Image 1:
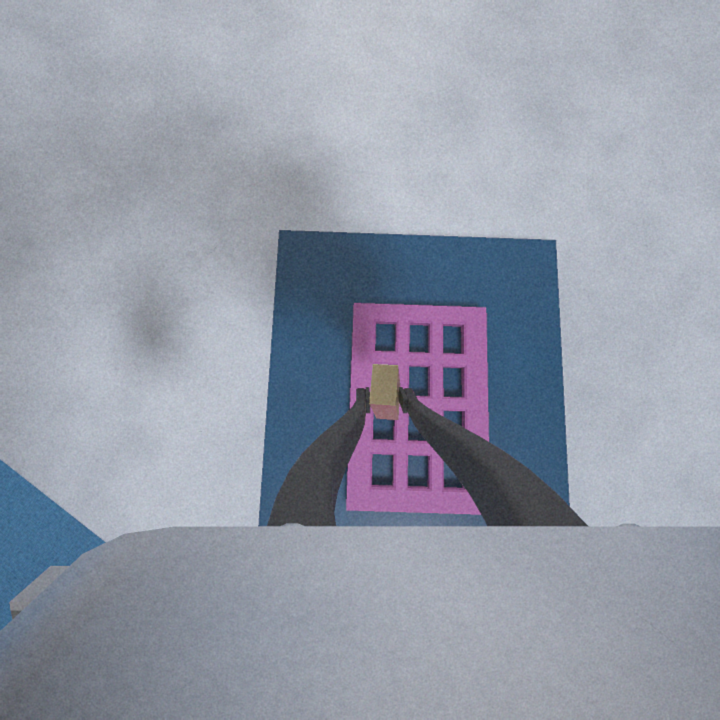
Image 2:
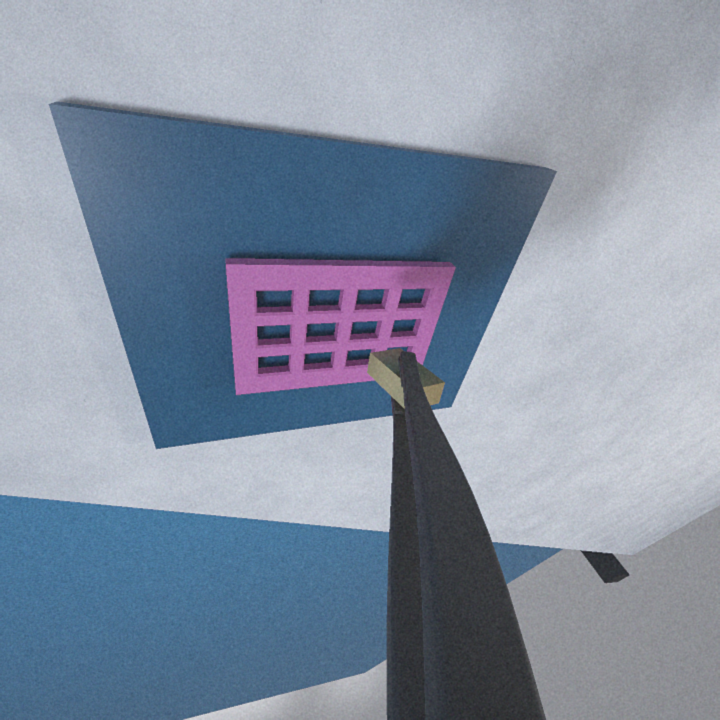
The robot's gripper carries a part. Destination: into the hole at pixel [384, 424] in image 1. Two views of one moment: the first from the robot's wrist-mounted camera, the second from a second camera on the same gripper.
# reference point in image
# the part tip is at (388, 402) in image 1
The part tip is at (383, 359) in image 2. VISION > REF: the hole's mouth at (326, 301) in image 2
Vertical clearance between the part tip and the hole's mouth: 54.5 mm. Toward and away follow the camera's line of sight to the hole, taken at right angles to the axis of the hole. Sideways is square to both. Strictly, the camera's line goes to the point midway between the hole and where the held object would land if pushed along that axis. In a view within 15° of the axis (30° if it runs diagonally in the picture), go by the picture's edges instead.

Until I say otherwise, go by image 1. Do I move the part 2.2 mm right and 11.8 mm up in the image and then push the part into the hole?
Not yet. That move goes the wrong way. Tilt the part's rear end 8° right and 12° down in the image, pivoting on its tip. Turn it 3° counterclockwise, as seen from its rear end. Move the part 2.2 mm right and 11.8 mm down in the image. Then push it straight in.
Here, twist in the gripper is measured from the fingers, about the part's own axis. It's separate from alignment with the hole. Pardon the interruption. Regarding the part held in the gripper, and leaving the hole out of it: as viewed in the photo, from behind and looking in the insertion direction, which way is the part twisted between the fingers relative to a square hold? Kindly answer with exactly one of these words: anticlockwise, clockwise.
clockwise
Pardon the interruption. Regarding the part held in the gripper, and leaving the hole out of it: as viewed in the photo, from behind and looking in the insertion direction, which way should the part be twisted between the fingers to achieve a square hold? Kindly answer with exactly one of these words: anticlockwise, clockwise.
anticlockwise
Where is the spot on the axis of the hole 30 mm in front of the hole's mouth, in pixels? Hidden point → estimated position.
(388, 426)
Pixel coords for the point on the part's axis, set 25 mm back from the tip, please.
(384, 387)
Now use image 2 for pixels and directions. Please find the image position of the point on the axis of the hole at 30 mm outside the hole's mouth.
(341, 333)
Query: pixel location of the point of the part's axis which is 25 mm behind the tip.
(419, 390)
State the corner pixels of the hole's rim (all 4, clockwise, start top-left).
(310, 291), (344, 290), (341, 311), (308, 312)
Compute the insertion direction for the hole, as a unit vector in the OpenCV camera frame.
[-0.31, -0.62, 0.72]
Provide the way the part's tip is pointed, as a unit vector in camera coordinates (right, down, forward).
[-0.51, -0.47, 0.72]
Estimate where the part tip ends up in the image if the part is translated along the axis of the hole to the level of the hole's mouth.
(347, 296)
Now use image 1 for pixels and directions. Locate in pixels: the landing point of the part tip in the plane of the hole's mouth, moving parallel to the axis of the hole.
(380, 404)
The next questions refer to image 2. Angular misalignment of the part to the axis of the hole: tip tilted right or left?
Left
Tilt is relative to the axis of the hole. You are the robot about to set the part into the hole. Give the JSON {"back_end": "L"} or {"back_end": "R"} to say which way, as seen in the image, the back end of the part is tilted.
{"back_end": "R"}
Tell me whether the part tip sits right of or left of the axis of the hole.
Right
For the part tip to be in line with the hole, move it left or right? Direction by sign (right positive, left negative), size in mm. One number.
-11.4
